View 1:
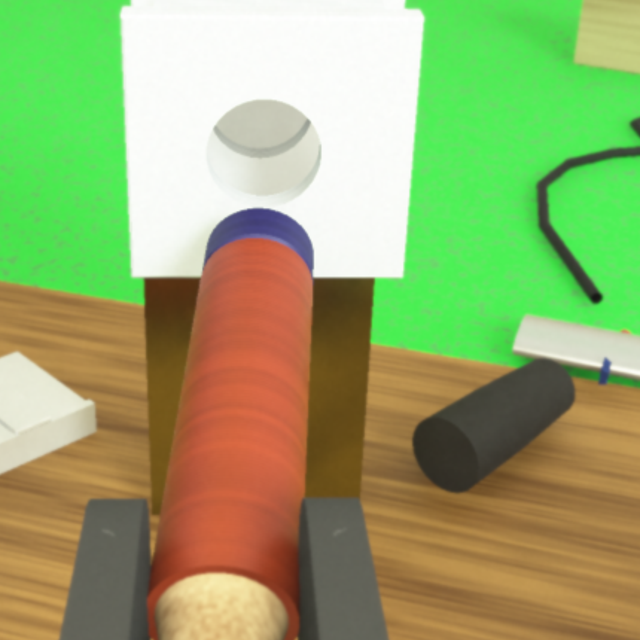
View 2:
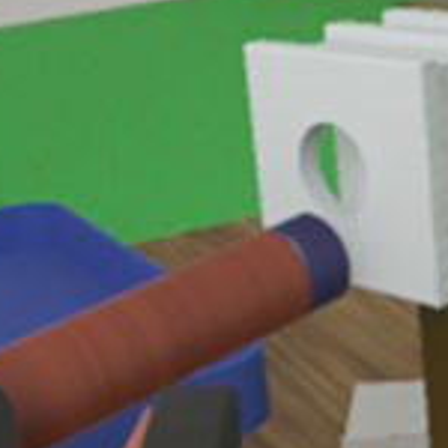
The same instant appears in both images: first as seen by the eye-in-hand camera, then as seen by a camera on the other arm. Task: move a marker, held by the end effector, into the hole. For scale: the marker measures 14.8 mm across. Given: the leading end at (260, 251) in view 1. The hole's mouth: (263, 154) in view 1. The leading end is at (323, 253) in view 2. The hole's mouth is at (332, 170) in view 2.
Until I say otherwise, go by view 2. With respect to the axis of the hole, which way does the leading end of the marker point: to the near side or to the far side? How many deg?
Near side, 6 degrees

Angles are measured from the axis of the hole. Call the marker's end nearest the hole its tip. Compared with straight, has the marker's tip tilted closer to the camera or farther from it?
Closer to the camera.

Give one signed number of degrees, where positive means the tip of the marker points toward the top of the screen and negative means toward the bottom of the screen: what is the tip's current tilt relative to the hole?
3

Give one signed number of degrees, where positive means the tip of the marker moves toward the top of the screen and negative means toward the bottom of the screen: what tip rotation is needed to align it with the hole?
-3

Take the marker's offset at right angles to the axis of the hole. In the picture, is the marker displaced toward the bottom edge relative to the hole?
Yes

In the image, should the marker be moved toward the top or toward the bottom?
Top

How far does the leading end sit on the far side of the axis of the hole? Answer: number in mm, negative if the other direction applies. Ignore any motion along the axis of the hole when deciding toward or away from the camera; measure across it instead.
5
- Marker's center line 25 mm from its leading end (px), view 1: (248, 359)
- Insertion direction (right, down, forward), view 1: [-0.03, -0.51, 0.86]
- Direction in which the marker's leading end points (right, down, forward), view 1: [0.05, -0.59, 0.81]
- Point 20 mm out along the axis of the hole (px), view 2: (233, 204)
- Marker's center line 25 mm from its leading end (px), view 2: (192, 317)
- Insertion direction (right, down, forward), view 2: [0.66, -0.23, 0.71]
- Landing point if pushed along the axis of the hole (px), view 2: (338, 248)
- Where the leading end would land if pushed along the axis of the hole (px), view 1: (259, 241)

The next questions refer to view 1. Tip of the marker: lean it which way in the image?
Left

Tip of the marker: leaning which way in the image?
Right
